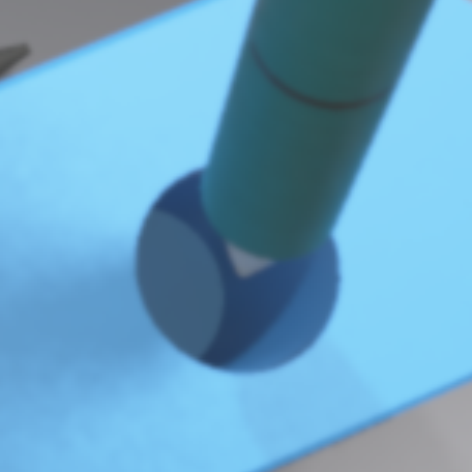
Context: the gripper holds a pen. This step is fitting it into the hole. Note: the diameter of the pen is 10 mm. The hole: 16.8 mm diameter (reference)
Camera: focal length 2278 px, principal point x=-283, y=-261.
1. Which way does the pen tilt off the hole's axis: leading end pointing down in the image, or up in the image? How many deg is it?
Down, 17°
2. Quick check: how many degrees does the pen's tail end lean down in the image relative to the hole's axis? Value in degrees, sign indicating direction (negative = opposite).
-17
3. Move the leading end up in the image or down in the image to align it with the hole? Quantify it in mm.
Up, 1 mm
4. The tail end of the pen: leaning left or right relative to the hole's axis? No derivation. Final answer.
Left
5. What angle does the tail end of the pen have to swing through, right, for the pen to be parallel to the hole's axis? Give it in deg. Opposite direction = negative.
4
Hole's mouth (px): x=237, y=266
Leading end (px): x=243, y=270
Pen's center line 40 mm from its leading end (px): x=324, y=47
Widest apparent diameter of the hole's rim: 216 px
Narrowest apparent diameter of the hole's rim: 200 px
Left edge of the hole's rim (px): x=134, y=266
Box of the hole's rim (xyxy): [134, 162, 340, 373]
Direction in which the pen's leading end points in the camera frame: [0.06, 0.55, 0.83]
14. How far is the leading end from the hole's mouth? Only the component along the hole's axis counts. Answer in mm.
Can't tell exactly from nearly end-on: about 0 to 19 mm. A side view would help.
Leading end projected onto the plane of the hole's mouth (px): x=221, y=275
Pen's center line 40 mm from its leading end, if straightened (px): x=395, y=231
